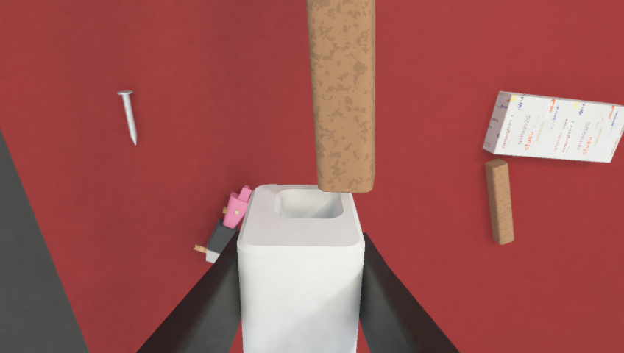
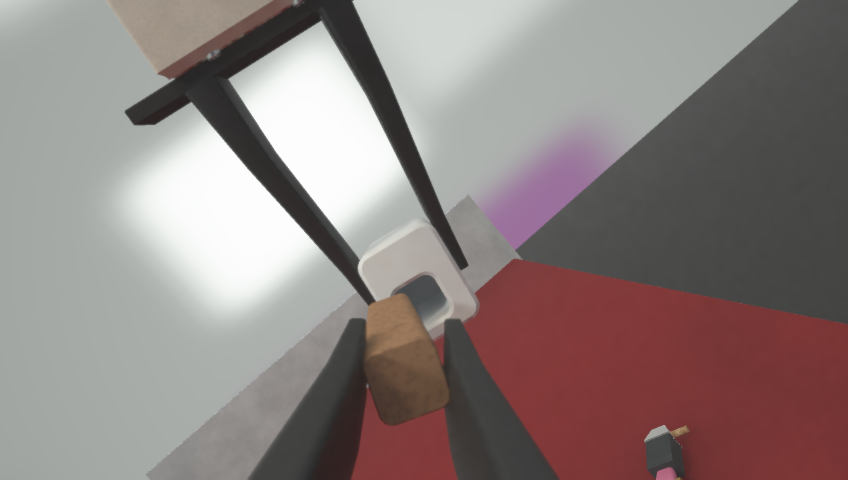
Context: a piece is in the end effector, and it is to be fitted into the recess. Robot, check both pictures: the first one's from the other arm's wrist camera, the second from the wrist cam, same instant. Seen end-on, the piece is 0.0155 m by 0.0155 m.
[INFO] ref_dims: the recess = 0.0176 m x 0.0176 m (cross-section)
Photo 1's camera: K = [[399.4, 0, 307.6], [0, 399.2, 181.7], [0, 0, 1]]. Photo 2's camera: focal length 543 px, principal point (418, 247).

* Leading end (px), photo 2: (393, 318)
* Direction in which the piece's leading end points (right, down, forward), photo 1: [0.07, 0.90, 0.42]
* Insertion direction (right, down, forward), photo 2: [-0.03, -0.10, 0.99]
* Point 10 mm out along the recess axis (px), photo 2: (422, 308)

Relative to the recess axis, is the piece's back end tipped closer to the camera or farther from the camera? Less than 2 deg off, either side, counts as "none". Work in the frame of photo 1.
Closer

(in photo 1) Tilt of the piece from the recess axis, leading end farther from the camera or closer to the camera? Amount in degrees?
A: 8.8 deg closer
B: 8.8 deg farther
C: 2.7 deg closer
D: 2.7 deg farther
D
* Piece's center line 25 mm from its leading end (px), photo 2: (395, 330)
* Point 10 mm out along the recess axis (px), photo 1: (309, 172)
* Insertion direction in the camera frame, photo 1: [-0.02, 0.92, 0.39]
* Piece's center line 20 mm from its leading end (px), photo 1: (345, 114)

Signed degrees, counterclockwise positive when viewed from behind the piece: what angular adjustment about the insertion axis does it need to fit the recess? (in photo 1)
+12.6

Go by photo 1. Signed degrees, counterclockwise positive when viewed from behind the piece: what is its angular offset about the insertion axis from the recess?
-12.6
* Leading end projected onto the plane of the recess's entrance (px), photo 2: (393, 313)
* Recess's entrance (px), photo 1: (308, 202)
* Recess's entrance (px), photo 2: (422, 303)

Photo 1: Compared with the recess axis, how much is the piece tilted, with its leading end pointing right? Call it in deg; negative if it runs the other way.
+4.7

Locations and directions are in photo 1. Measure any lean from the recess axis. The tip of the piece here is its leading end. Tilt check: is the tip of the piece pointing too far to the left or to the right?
right

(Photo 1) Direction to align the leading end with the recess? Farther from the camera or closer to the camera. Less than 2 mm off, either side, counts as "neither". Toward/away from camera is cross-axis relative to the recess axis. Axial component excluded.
neither

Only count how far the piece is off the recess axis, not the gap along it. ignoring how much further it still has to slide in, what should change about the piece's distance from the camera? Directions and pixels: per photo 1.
make it farther
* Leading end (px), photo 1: (347, 181)
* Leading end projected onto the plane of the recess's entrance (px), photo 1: (345, 206)

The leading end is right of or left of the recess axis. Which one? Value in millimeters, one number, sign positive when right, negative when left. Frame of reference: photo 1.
+11.2
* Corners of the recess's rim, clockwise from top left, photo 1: (281, 190), (335, 191), (339, 216), (278, 215)

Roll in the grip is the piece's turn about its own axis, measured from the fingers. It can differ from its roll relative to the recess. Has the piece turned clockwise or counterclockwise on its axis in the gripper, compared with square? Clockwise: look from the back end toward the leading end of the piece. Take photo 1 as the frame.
Counterclockwise

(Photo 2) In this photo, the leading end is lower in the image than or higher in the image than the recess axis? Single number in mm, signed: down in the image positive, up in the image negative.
+3.8

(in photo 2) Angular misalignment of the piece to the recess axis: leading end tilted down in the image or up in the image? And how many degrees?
4.5 deg down
